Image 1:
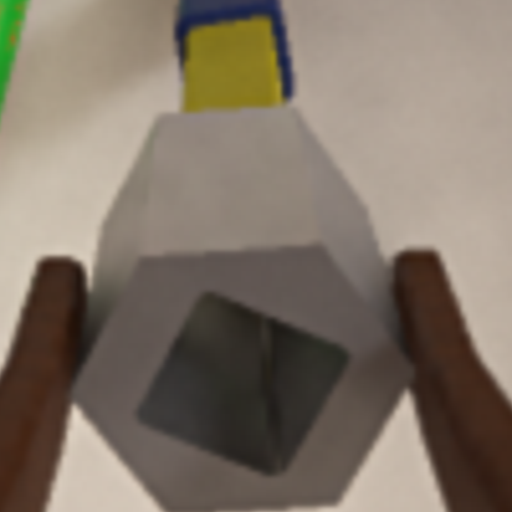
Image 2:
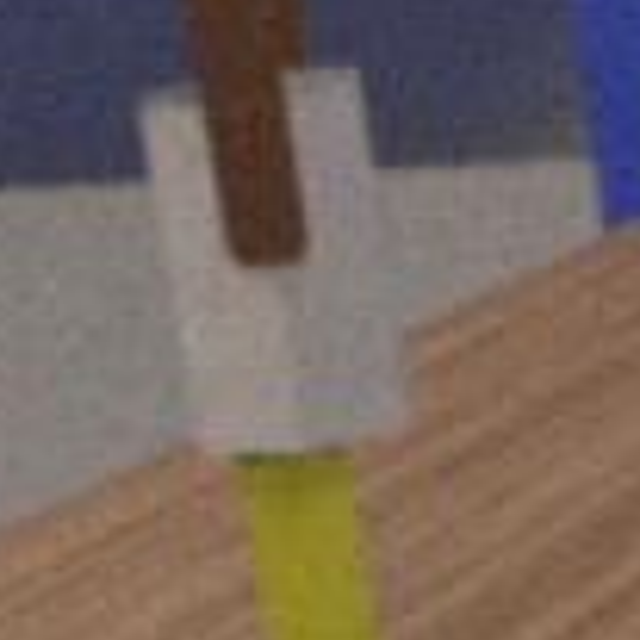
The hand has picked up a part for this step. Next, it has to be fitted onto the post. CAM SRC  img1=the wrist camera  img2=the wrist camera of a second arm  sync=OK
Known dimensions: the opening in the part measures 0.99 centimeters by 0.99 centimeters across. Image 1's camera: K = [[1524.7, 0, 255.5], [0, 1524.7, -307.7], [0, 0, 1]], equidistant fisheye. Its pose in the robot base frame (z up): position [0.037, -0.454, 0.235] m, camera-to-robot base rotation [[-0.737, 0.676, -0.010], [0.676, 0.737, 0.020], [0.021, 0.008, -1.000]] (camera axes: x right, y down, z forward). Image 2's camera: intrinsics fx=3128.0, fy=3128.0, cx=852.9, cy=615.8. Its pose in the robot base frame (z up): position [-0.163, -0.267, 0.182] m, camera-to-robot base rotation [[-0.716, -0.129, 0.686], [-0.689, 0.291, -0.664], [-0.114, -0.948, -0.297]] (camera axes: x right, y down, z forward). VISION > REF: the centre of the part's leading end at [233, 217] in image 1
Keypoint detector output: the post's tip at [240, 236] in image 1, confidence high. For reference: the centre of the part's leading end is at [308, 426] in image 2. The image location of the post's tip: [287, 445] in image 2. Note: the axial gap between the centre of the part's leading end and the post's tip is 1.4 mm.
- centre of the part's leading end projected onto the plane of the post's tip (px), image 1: [233, 211]
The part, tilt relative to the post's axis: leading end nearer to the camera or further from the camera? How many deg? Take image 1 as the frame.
0°
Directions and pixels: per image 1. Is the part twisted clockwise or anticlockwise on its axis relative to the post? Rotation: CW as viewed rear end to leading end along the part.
clockwise
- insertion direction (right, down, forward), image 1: [-0.02, -0.01, 1.00]
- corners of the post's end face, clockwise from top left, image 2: [231, 443], [337, 425], [344, 448], [235, 466]
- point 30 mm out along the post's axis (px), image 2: [228, 108]
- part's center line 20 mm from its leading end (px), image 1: [239, 320]
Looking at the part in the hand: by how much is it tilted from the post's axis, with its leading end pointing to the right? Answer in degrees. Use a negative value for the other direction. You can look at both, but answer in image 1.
-1
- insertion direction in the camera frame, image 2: [0.11, 0.95, 0.30]
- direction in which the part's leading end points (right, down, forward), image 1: [-0.03, -0.01, 1.00]
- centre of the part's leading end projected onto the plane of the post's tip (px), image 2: [311, 441]
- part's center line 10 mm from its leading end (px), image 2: [289, 316]
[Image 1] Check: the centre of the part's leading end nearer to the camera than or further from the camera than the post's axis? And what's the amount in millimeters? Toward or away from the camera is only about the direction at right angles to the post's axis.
2.1 mm nearer
